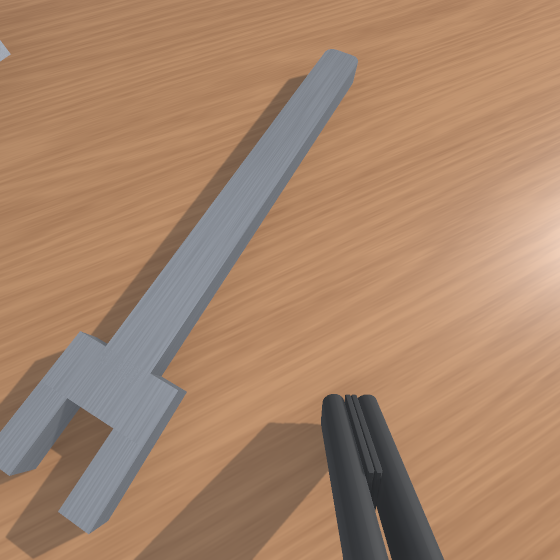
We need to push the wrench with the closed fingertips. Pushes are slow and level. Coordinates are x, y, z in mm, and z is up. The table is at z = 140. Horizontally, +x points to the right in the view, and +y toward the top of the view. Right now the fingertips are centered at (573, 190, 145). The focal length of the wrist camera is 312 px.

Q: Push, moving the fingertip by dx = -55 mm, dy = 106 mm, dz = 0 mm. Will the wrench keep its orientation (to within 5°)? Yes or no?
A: No

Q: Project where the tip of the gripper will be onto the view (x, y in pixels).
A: (190, 129)
